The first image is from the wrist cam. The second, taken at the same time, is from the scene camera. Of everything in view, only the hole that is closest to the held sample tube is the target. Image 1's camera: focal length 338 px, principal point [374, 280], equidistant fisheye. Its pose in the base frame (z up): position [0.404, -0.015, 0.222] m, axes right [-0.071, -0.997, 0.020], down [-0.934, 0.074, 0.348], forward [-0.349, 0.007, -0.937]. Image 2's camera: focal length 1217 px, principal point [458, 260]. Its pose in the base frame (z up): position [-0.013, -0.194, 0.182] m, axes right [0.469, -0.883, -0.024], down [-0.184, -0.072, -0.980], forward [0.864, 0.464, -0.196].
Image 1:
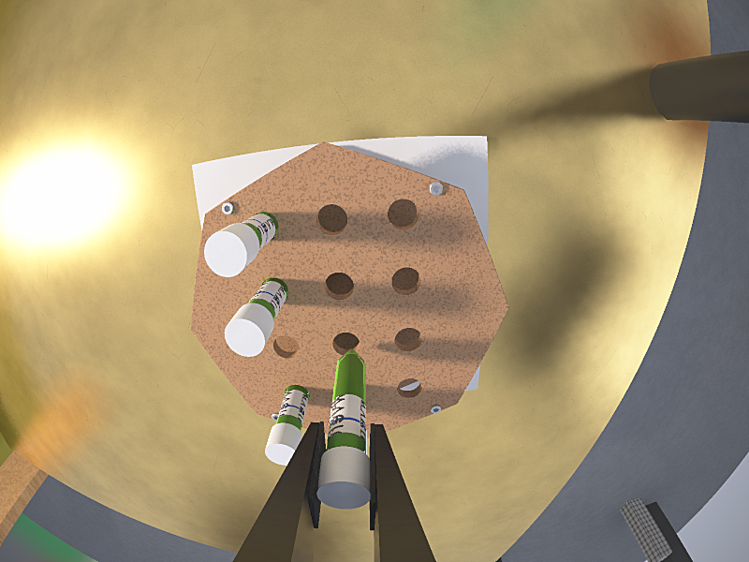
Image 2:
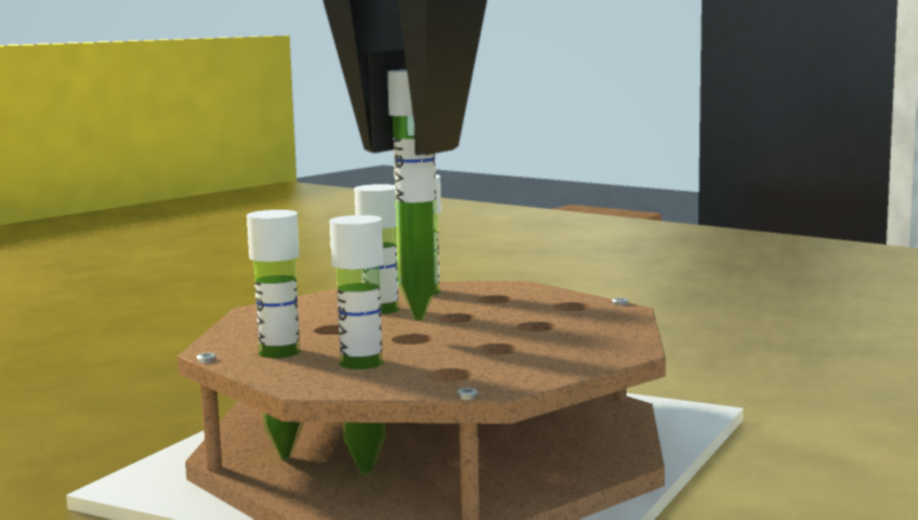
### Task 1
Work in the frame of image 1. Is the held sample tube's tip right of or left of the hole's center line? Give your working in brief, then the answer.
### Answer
Leading end at [352, 352], hole at [346, 344]
Gap along the axis ≈ 6.9 mm
Pushed straight in, it lands at [352, 344]
Its miss has a component of 6.5 px right
Scale that way ≈ 2.03 px/mm
Offset = 6.5 / 2.03 = 3.2 mm
Final answer: Right

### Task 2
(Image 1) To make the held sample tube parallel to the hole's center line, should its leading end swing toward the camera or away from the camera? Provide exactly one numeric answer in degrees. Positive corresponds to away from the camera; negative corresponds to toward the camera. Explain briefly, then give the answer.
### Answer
Leading end at [352, 352]
50 mm back along its center line: [347, 426]
If it were straight, that would be at [347, 427]
The difference has a component of 0.4 px toward the camera
At about 1.95 px/mm, that's 0.4 / 1.95 = 0.2 mm
Its back end leans asin(0.2 / 50) = 0° that way
Final answer: 0

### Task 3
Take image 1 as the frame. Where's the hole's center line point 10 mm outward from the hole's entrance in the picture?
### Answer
[345, 355]

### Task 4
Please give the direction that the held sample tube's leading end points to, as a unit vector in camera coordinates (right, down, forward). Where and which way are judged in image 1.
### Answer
[-0.02, -0.35, 0.94]

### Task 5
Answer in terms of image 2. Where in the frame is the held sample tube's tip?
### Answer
[419, 319]

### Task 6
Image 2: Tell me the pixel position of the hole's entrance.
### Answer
[411, 339]

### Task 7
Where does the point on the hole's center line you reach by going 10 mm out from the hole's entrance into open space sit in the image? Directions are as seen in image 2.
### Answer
[411, 309]

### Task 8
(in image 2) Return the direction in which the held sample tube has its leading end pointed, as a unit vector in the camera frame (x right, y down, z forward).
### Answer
[0.02, 0.98, 0.20]

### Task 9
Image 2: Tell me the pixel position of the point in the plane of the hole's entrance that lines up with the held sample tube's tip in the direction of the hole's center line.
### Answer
[419, 340]
